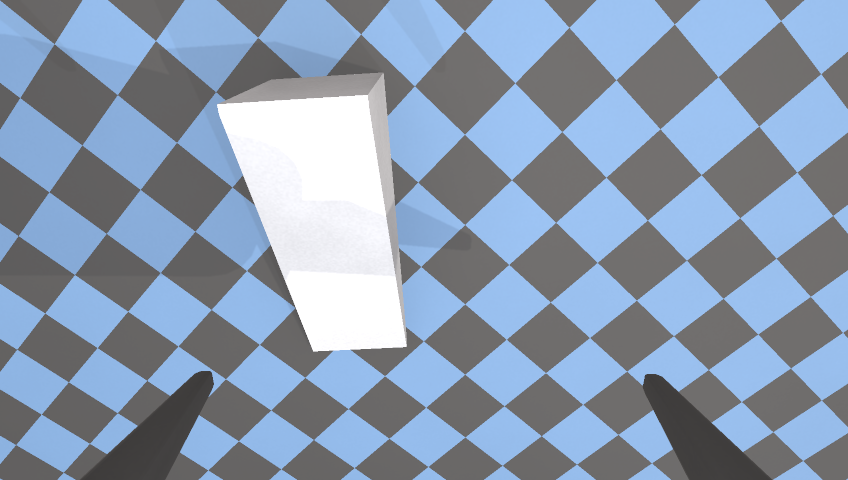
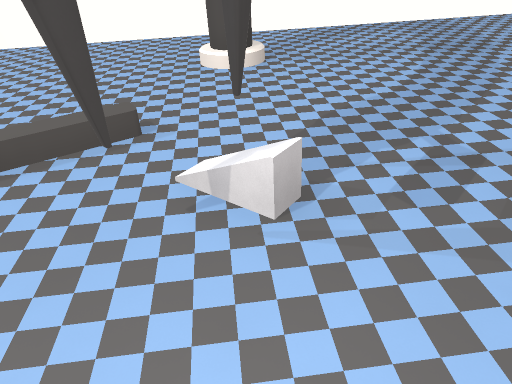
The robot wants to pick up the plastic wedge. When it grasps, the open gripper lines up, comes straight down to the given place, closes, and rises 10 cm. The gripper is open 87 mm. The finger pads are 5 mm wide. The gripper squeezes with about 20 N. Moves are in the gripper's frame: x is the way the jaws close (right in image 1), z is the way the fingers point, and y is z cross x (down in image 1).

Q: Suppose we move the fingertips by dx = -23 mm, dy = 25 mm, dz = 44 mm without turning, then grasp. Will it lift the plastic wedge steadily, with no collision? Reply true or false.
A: false
